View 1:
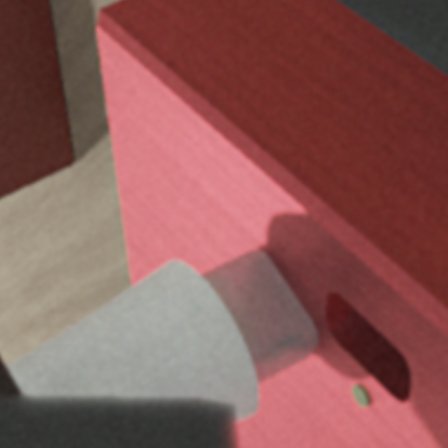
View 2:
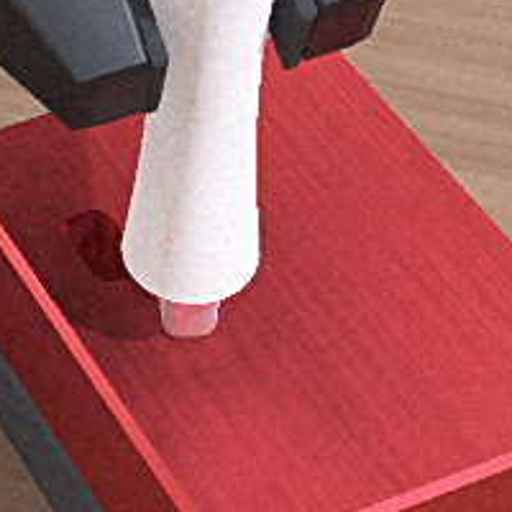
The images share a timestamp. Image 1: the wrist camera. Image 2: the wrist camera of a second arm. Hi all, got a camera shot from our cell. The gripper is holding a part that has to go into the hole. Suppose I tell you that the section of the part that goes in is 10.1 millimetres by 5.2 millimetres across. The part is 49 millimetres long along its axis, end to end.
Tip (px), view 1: (283, 302)
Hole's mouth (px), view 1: (366, 346)
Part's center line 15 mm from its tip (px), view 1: (126, 380)
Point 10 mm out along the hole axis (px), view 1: (252, 404)
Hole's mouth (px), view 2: (102, 245)
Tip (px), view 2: (185, 300)
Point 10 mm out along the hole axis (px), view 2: (105, 170)
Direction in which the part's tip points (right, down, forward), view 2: [0.08, 0.61, 0.79]
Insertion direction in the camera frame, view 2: [0.07, 0.61, 0.79]
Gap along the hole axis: 0.2 mm
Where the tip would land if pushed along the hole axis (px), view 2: (185, 302)
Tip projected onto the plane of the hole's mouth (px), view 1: (285, 301)
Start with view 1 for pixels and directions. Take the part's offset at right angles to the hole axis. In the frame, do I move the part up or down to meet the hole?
down
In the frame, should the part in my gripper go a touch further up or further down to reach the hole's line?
down
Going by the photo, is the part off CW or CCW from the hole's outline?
It's off 23° CW.
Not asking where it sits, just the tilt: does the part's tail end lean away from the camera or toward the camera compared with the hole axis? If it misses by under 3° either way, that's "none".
none
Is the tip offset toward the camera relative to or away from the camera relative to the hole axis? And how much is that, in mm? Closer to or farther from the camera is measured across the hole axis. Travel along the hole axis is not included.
Away, 9.5 mm
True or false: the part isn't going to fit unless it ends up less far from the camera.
True
